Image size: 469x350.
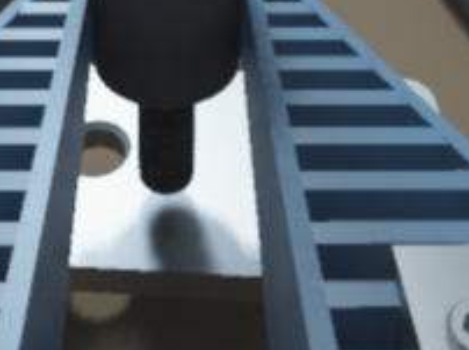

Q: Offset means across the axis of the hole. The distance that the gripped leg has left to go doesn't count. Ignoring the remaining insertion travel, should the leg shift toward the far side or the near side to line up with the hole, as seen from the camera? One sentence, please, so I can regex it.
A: It should shift toward the far side.
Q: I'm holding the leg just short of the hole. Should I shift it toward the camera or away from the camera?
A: I should shift it away from the camera.
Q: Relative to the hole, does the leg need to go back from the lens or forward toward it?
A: Back from the lens, 11.0 mm.
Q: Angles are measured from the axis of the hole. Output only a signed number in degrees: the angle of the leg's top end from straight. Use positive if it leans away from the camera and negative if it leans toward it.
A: 3.5
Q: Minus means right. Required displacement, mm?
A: 12.3 mm
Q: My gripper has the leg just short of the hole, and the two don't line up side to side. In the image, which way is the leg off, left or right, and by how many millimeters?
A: Right, 12.3 mm
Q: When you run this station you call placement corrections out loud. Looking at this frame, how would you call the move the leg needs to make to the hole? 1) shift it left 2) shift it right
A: 1
